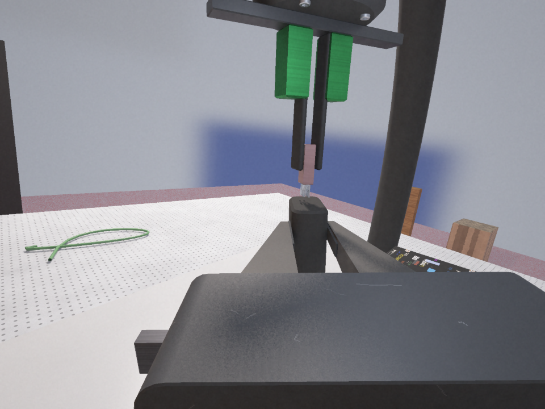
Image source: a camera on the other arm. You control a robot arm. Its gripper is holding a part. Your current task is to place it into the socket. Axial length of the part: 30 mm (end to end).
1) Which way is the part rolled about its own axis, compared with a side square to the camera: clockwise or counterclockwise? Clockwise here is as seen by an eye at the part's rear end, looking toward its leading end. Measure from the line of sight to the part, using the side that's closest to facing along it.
counterclockwise

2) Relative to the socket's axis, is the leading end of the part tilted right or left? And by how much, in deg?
left, 2°

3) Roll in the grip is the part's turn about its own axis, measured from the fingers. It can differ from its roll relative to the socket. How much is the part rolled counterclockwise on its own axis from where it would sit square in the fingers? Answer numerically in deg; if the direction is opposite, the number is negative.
-18

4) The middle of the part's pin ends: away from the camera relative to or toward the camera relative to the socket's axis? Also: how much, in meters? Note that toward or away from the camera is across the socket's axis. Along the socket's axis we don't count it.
Can't tell exactly from this view: somewhere between 0.0090 m toward and 0.0020 m away. I'd look again from closer, or from another side.
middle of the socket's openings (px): [303, 202]
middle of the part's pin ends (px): [304, 195]
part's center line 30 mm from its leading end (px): [307, 144]
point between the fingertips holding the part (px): [306, 169]
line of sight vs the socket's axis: 76°
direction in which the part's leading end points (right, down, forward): [-0.04, 0.98, 0.17]
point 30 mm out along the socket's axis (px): [304, 152]
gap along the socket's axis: 0.0043 m
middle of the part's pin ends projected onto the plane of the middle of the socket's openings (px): [304, 202]
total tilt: 5°
